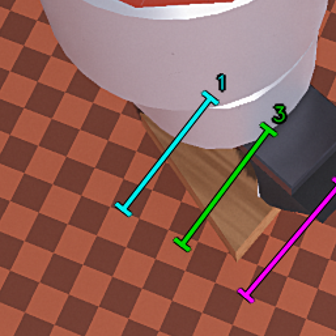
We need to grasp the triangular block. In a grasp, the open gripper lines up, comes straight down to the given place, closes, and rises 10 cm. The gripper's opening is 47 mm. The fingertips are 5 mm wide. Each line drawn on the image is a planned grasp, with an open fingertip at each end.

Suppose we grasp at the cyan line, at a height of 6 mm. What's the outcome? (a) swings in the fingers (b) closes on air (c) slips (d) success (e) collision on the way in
d
